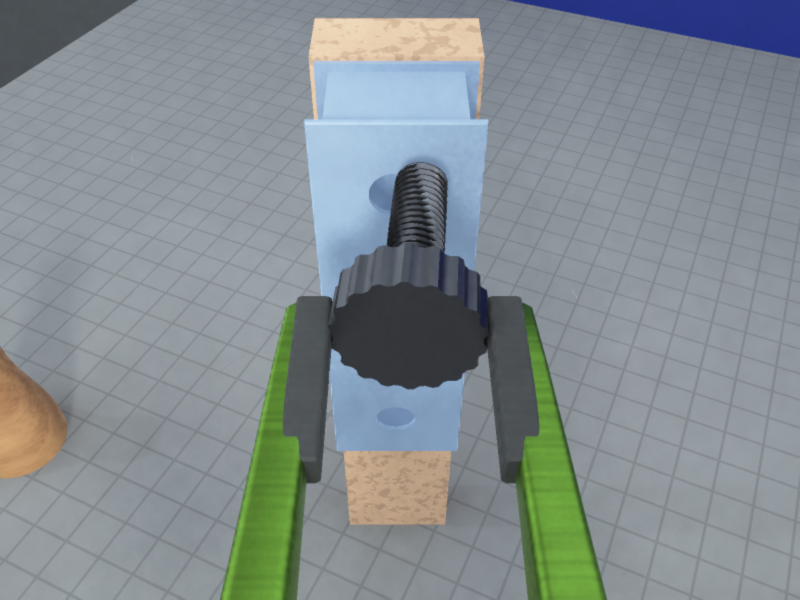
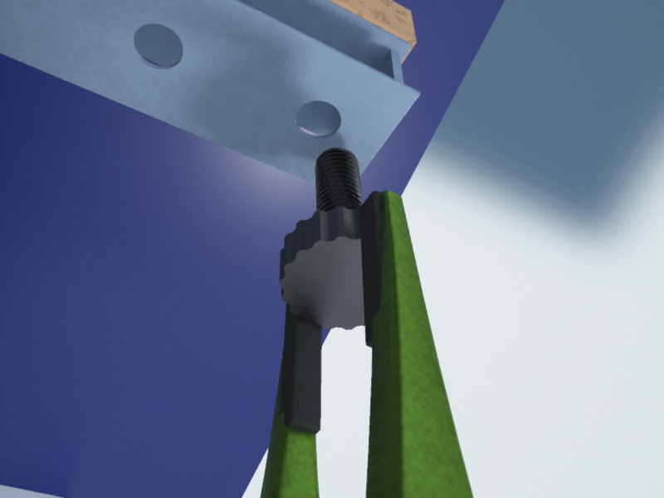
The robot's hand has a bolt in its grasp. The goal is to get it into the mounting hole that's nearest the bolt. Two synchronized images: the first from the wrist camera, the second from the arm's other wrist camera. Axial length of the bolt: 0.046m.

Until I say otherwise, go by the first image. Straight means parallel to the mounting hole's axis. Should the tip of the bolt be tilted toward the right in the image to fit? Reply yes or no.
no
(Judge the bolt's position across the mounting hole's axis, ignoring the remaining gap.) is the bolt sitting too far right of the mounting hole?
yes
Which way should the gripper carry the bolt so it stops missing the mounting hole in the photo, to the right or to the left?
It should carry it to the left.
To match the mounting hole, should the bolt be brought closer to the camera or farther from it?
Farther
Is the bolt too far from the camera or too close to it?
Too close to the camera, by 8.8 mm.
